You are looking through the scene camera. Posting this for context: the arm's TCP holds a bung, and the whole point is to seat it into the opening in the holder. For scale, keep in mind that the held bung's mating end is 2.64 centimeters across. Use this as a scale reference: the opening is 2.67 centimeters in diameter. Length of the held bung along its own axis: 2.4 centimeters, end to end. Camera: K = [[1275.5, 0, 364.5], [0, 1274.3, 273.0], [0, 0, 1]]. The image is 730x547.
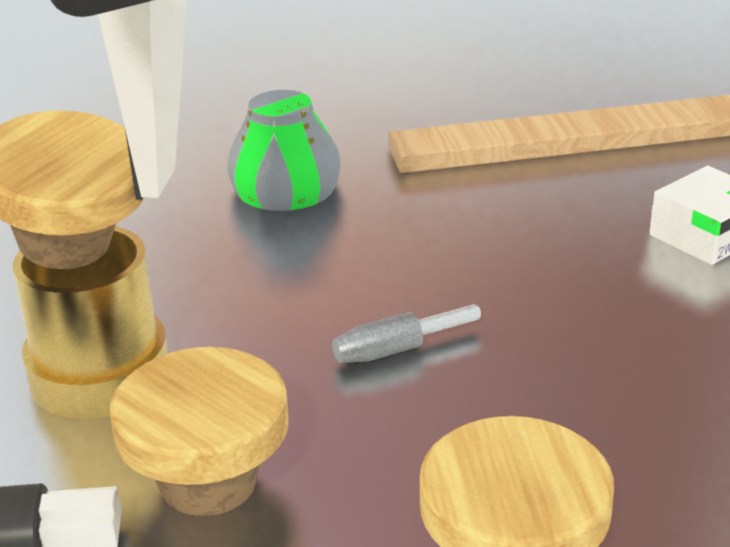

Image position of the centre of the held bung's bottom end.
[63, 240]
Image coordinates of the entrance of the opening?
[79, 256]
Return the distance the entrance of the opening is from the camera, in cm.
30.4 cm
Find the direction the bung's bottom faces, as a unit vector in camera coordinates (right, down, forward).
[-0.13, 0.77, 0.62]
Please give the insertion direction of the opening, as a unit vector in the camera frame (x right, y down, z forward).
[0.03, 0.84, 0.54]
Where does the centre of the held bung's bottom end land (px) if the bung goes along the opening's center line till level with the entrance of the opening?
[66, 257]
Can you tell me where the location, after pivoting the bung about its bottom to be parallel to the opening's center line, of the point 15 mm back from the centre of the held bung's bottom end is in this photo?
[53, 183]
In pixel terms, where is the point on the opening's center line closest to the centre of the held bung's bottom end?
[76, 240]
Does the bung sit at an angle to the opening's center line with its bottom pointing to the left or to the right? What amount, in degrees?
7° left
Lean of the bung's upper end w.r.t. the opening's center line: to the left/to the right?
right
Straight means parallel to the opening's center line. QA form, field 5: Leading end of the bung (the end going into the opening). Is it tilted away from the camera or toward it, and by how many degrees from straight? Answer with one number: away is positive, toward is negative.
9°
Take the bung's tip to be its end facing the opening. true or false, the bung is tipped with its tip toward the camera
false
